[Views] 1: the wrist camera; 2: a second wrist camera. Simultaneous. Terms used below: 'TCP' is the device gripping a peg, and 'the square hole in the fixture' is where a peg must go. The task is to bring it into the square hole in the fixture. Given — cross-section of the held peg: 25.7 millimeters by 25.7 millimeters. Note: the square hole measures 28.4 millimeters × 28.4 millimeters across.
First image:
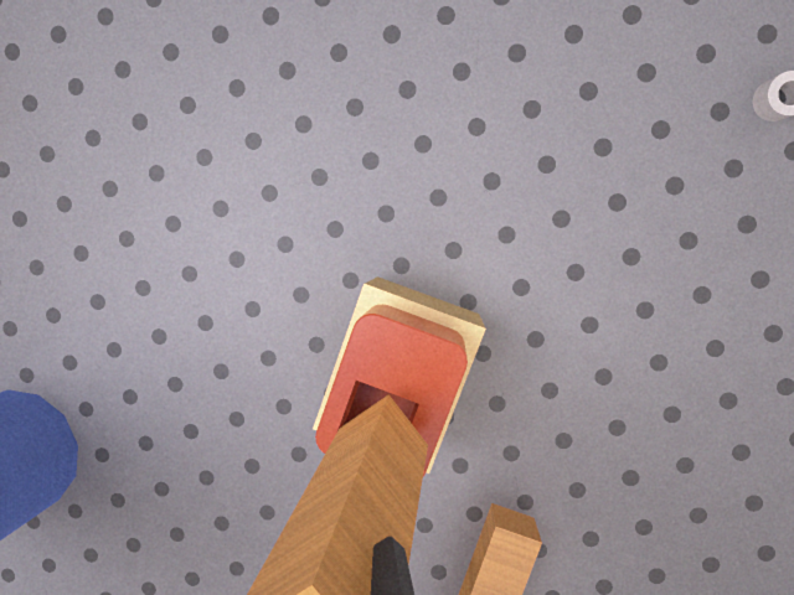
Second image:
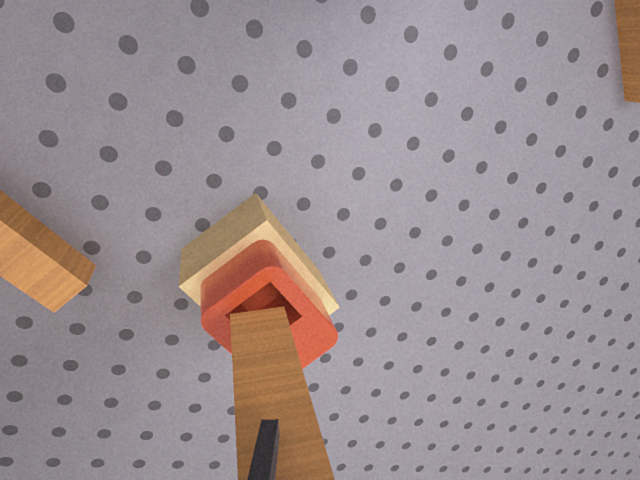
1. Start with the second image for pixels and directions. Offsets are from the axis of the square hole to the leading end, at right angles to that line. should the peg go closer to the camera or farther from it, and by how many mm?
closer to the camera, 2 mm
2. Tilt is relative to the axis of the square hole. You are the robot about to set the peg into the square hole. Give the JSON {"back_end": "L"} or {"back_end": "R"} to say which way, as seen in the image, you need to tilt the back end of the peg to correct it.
{"back_end": "R"}
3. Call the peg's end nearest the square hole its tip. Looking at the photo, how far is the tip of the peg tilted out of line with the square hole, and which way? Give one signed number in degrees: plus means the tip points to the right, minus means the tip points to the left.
2°
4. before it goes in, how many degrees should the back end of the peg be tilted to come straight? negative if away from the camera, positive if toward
-5°
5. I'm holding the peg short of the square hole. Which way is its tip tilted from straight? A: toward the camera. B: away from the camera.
B
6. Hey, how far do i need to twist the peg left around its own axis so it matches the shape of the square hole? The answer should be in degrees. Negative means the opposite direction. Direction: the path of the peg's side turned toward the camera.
33
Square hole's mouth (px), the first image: (376, 422)
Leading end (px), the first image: (383, 436)
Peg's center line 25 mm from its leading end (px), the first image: (372, 468)
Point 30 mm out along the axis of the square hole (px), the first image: (365, 450)
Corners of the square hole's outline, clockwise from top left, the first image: (355, 379), (419, 403), (396, 464), (334, 440)
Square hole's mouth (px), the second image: (264, 315)
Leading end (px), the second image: (259, 333)
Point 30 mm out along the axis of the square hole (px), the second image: (274, 353)
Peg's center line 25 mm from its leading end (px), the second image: (264, 364)
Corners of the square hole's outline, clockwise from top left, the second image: (224, 315), (270, 281), (302, 316), (259, 348)
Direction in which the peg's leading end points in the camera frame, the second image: [-0.22, -0.33, 0.92]
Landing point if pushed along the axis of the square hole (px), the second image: (256, 320)
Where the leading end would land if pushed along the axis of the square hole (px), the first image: (386, 427)
